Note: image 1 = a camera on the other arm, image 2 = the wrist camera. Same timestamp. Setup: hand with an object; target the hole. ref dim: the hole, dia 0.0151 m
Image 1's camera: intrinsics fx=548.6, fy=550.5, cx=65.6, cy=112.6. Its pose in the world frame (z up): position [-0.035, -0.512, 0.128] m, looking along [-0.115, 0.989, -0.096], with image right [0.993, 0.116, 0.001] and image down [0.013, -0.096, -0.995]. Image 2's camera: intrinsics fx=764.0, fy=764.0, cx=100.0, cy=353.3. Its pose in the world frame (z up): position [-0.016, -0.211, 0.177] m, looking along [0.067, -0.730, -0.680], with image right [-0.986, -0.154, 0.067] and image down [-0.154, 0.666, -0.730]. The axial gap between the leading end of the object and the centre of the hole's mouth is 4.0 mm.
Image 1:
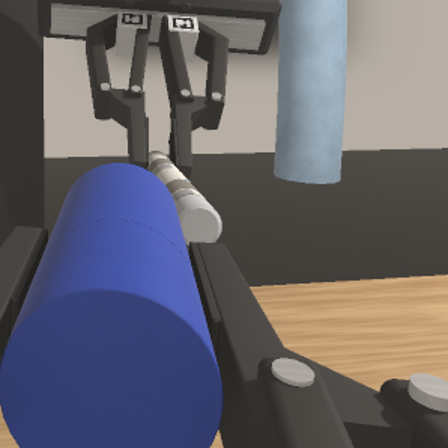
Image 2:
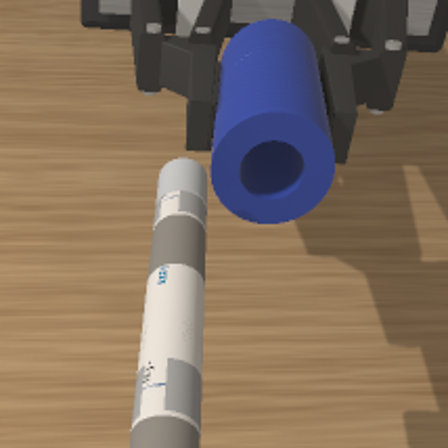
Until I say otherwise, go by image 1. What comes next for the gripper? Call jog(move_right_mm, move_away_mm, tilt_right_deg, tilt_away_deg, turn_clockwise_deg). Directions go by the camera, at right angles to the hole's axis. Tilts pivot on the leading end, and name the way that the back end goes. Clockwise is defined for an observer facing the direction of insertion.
jog(-19.6, -6.1, 3, -5, 0)
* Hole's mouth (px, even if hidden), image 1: (119, 219)
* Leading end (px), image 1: (199, 226)
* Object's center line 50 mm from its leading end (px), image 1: (175, 190)
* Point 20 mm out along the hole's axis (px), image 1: (120, 196)
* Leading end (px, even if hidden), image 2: (183, 177)
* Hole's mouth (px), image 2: (271, 170)
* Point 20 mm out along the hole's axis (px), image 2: (273, 212)
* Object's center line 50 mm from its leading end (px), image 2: (173, 321)
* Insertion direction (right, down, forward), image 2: [0.15, -0.63, 0.76]
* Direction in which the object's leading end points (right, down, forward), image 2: [0.11, -0.71, 0.69]
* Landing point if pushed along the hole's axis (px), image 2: (184, 169)
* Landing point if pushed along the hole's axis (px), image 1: (201, 232)
